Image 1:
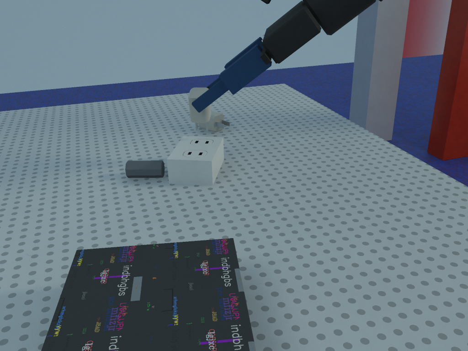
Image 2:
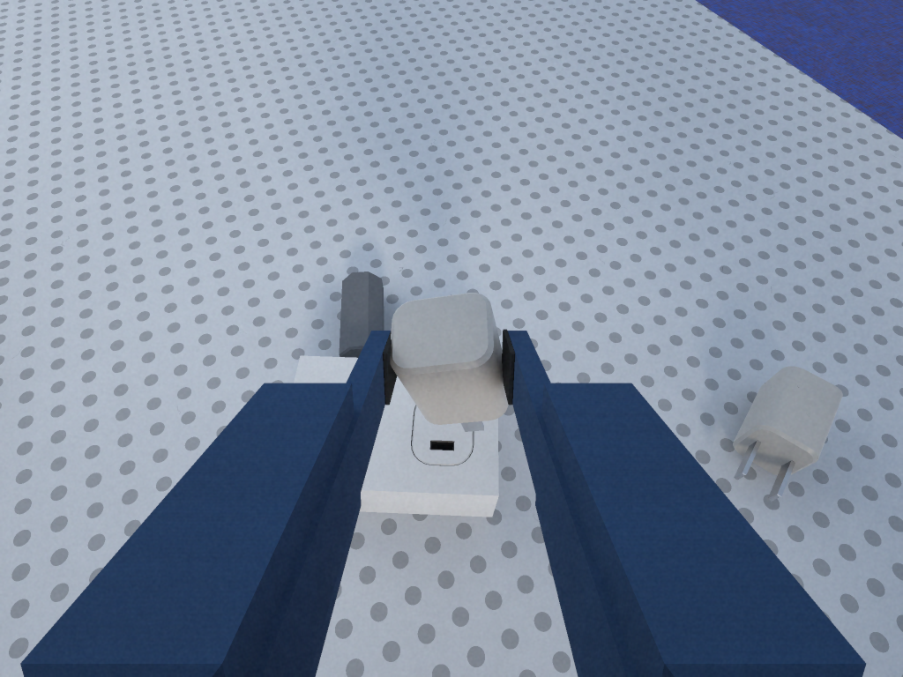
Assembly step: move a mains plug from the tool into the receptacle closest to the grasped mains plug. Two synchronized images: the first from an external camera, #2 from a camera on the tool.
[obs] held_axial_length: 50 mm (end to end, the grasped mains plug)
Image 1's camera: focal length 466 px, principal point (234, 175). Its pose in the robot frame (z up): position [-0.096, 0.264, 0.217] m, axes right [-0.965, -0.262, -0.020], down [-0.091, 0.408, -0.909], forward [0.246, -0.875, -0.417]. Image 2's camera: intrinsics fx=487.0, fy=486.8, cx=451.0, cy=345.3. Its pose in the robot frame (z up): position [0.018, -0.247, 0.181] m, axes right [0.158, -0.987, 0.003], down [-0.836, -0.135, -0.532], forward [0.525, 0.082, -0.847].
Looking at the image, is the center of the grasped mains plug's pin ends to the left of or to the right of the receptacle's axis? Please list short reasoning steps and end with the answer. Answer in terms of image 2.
Tip at (474, 411), receptacle at (443, 428)
Gap along the axis ≈ 12.3 mm
Pushed straight in, it lands at (472, 425)
Its miss has a component of 29.6 px to the right
Scale that way ≈ 2.83 px/mm
Offset = 29.6 / 2.83 = 10.5 mm
Final answer: Right
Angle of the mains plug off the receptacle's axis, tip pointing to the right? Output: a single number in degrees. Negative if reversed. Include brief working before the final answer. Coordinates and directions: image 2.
Tip at (474, 411)
50 mm back along its center line: (439, 330)
If it were straight, that would be at (482, 326)
The difference has a component of 43.1 px to the left
At about 4.06 px/mm, that's 43.1 / 4.06 = 10.6 mm
Its top leans asin(10.6 / 50) = 12° that way, so its tip points to the right
Final answer: 12
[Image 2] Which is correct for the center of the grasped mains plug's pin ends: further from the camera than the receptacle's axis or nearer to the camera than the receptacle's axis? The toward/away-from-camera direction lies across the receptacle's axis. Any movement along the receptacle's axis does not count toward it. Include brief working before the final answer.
Image 2: tip at (474, 411), receptacle at (443, 428)
Image 1: tip at (202, 129), receptacle at (201, 142)
Let g be the gap along the axis, d the offset away from image 2's camera, and s the offset to the right in image 2
s ≈ 10.5 mm
In image 2 it looks 5.1 mm out along the axis: 0.38 g + 0.92 d - 0.07 s = 5.1
In image 1 it looks 15.2 mm out along the axis: 0.94 g + 0.08 d + 0.34 s = 15.2
Solving: g = 12.3 mm, d = 1.3 mm
Final answer: Further
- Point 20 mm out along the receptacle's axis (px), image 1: (201, 126)
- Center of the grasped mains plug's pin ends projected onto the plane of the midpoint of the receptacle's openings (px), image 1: (202, 139)
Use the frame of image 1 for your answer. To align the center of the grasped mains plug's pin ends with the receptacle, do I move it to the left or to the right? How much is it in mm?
Left, 1.1 mm
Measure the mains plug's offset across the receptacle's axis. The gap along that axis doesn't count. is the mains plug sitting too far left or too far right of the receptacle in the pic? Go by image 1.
too far right
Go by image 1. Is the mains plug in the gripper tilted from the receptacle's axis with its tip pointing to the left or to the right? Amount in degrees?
Right, 2°
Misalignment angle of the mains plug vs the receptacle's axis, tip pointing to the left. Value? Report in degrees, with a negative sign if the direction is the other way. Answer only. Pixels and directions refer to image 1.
-2
